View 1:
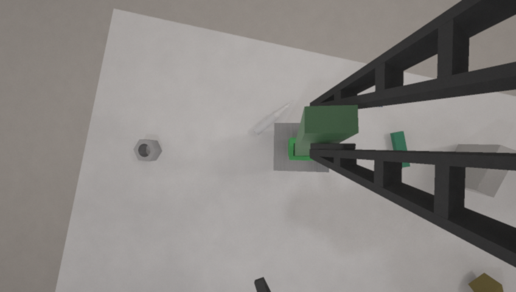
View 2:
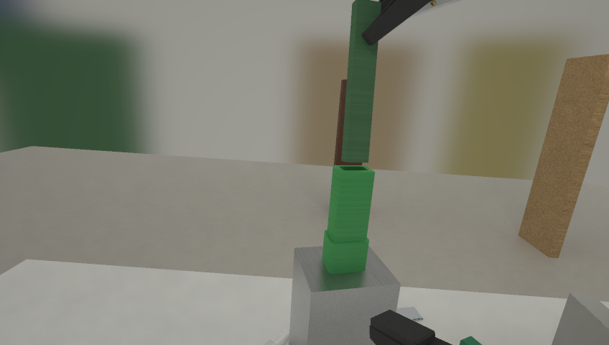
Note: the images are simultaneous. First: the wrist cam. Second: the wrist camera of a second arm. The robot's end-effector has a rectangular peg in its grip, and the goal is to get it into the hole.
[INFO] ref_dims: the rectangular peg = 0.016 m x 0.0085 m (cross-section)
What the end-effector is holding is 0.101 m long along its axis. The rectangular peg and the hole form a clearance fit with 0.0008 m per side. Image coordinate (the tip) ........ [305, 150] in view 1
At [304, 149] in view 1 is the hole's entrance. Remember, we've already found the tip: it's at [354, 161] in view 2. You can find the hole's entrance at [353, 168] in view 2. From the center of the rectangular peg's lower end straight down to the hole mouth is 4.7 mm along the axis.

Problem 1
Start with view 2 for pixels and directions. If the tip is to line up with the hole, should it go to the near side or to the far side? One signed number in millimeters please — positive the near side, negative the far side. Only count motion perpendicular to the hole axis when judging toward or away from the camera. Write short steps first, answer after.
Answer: Tip at [354, 161], hole at [353, 168]
Gap along the axis ≈ 4.7 mm
Pushed straight in, it lands at [353, 168]
Its miss has a component of 0.0 px to the near side
Scale that way ≈ 0.36 px/mm
Offset = 0.0 / 0.36 = 0.0 mm
Answer: 0.0
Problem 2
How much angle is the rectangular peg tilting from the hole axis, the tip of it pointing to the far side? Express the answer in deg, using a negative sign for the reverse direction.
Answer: -8
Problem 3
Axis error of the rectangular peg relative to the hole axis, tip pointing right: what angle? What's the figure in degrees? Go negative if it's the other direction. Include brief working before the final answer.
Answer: Tip at [354, 161]
50 mm back along its center line: [360, 85]
If it were straight, that would be at [363, 84]
The difference has a component of 2.6 px left
At about 1.58 px/mm, that's 2.6 / 1.58 = 1.6 mm
Its tail end leans asin(1.6 / 50) = 2° that way, so its tip points right
Answer: 2
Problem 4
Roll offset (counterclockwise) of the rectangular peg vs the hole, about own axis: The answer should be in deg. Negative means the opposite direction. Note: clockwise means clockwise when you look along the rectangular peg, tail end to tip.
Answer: 1
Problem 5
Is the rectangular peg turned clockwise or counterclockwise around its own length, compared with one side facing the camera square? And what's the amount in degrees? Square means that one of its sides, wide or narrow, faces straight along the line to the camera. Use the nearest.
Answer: 24° counterclockwise
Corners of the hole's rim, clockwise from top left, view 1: [293, 143], [315, 143], [315, 156], [293, 155]
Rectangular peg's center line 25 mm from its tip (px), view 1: [308, 146]
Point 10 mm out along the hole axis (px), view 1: [305, 150]
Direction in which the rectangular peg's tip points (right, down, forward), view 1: [0.11, 0.09, 0.99]
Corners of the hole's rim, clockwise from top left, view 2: [338, 166], [362, 166], [368, 170], [343, 170]
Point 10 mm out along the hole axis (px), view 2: [355, 154]
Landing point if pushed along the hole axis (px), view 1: [304, 150]
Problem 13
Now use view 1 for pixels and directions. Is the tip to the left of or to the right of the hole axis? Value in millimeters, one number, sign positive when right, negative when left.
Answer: 0.2
